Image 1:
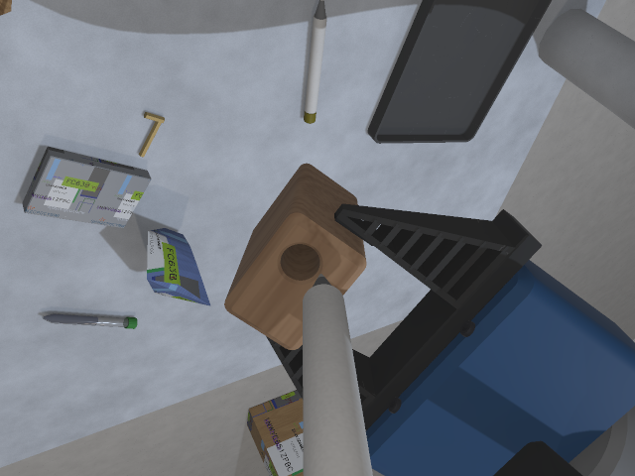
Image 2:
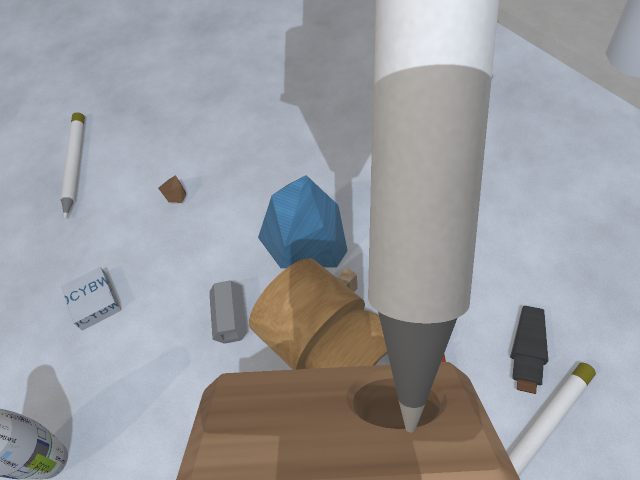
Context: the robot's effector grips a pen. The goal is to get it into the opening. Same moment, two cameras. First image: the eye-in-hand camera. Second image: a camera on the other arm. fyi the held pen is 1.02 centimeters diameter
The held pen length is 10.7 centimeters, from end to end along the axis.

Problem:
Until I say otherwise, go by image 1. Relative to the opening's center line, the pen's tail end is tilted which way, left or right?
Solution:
right
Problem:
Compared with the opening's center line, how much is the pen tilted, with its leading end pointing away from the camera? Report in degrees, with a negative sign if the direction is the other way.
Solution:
1
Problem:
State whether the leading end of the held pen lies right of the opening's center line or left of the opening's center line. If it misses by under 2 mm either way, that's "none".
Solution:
right
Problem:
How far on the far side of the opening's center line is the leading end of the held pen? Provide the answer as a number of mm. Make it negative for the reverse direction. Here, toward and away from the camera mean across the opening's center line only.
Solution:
3
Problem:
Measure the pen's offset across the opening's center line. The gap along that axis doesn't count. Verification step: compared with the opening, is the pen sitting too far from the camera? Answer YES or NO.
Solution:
YES
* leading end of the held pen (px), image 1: (321,275)
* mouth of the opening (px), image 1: (300,263)
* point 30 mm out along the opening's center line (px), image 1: (292,318)
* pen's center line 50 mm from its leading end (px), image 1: (330,386)
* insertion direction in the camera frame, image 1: [0.03, -0.35, 0.94]
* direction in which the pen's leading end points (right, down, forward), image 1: [-0.03, -0.35, 0.94]
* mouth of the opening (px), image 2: (396,396)
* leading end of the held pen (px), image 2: (410,429)
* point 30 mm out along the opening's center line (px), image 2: (395,155)
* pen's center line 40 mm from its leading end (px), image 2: (432,55)
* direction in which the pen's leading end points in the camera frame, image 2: [0.01, 0.94, 0.35]
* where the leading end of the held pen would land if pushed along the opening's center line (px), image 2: (410,430)
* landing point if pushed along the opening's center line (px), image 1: (321,275)
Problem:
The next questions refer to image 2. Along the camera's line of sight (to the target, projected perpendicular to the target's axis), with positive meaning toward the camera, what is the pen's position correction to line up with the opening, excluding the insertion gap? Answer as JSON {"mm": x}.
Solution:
{"mm": -6}
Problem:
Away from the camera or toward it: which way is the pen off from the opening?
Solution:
toward
